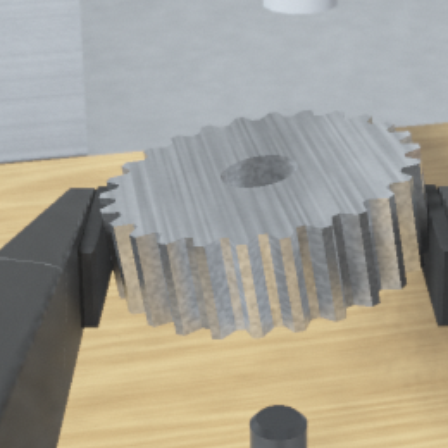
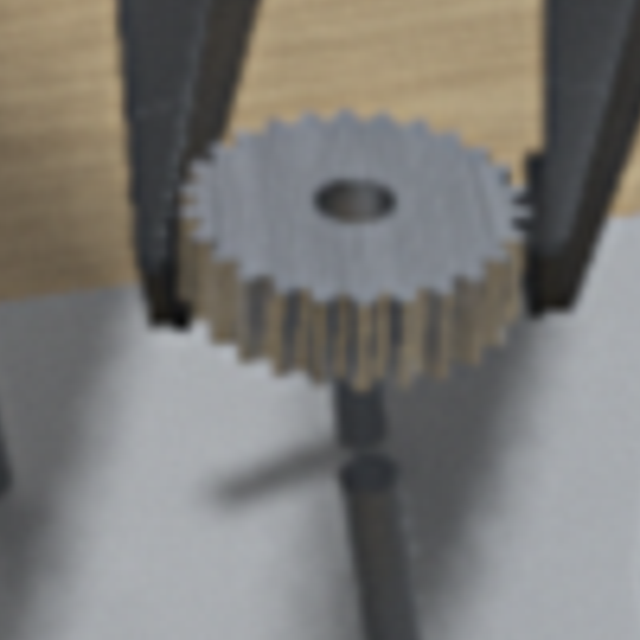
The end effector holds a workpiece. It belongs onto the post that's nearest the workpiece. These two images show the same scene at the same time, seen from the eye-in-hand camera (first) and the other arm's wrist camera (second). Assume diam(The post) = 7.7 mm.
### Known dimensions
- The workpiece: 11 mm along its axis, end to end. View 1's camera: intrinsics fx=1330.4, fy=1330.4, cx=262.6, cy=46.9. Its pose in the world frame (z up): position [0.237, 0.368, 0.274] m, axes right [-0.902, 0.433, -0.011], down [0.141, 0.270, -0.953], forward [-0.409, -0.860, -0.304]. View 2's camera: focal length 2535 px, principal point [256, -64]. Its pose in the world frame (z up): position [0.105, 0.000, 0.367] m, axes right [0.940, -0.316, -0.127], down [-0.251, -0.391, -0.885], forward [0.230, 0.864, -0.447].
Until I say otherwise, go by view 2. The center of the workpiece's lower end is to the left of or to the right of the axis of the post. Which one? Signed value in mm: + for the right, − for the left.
0.8
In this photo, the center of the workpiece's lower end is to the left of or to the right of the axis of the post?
right
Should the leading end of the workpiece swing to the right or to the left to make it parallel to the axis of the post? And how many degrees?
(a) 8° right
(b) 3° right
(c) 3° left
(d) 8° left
a
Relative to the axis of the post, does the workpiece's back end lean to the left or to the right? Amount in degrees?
right, 8°
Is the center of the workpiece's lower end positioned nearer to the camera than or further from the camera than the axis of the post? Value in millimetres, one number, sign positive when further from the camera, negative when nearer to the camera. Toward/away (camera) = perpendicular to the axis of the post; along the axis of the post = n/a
2.4
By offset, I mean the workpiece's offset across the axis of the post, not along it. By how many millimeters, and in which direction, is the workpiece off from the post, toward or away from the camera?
2.4 mm away from the camera
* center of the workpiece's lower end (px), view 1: [273, 255]
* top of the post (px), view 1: [278, 417]
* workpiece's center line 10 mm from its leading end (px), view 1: [261, 182]
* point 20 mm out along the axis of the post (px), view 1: [277, 281]
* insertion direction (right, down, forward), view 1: [0.01, 0.95, 0.30]
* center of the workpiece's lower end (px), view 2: [351, 283]
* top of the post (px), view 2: [368, 469]
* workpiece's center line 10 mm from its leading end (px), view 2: [354, 211]
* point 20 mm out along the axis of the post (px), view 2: [350, 331]
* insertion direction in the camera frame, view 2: [0.13, 0.89, 0.45]
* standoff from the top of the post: 24.9 mm
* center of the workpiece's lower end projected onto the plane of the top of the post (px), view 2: [374, 455]
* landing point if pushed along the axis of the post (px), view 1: [275, 428]
